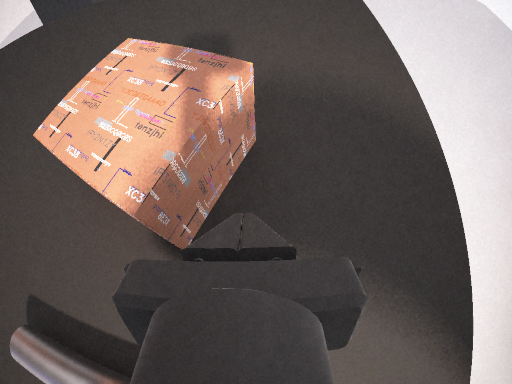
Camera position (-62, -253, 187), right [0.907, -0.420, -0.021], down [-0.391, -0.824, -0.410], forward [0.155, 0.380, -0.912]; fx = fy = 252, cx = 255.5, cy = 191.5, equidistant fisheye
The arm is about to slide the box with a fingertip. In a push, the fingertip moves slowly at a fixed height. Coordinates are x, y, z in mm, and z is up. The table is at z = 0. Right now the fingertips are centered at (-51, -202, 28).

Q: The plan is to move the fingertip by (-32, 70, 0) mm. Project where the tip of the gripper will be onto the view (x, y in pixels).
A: (170, 158)

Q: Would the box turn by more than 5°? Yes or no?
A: No

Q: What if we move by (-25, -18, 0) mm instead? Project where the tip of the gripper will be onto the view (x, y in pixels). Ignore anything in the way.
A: (219, 260)

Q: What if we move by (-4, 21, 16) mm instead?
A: (223, 186)

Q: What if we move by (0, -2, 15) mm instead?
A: (243, 215)
